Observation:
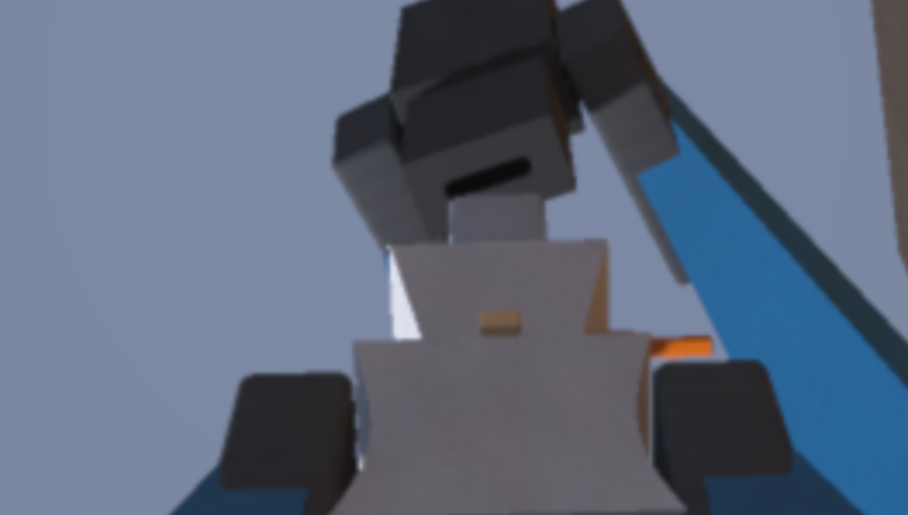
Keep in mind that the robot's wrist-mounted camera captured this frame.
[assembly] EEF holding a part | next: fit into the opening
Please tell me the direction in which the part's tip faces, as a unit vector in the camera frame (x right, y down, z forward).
[0.02, -0.32, 0.95]
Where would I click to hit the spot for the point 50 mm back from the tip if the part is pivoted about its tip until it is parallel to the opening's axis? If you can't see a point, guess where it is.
(505, 474)
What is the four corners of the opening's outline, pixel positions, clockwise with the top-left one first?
(442, 184), (528, 155), (534, 172), (449, 201)
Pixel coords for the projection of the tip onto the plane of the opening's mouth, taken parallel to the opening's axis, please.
(496, 165)
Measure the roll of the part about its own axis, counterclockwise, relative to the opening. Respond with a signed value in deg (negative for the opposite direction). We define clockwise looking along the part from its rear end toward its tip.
-18
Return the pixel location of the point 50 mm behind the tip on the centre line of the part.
(505, 474)
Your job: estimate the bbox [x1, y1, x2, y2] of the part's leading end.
[453, 193, 541, 211]
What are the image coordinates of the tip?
(497, 202)
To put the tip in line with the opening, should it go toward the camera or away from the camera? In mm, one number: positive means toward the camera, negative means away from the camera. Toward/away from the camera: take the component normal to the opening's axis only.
-1.3
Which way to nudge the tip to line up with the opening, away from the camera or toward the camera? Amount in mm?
Away, 1.3 mm
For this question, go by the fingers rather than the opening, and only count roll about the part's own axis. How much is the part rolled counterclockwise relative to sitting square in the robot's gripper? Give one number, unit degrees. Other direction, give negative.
0
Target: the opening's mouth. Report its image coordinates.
(488, 178)
